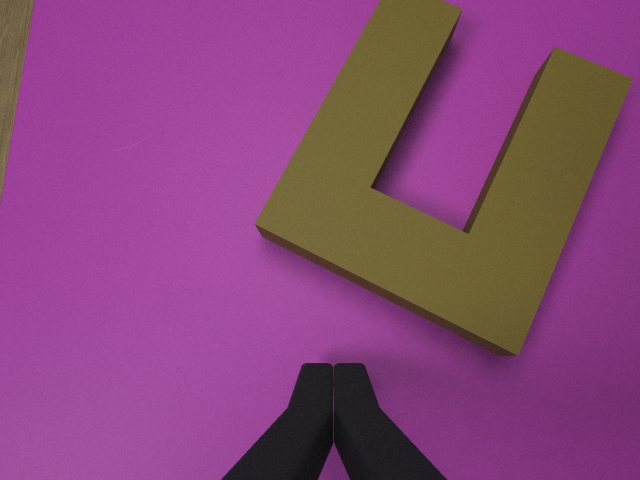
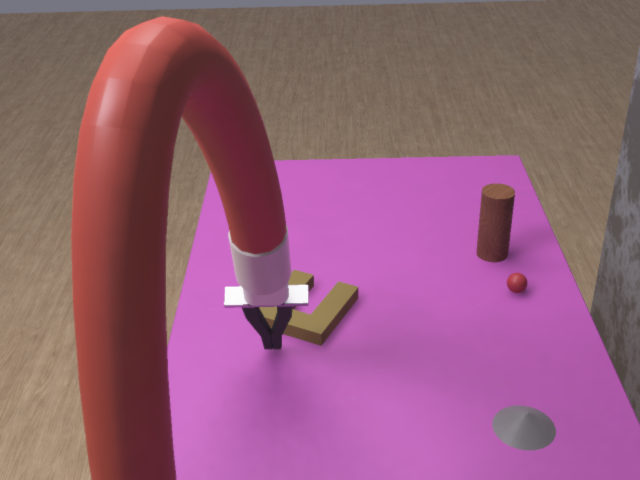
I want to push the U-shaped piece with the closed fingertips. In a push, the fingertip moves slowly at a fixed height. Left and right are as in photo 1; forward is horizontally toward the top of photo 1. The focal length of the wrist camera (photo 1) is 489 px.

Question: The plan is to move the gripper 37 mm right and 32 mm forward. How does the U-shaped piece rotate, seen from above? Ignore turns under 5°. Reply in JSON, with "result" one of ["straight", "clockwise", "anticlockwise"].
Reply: {"result": "anticlockwise"}

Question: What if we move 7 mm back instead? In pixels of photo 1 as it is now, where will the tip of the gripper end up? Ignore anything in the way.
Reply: [333, 404]
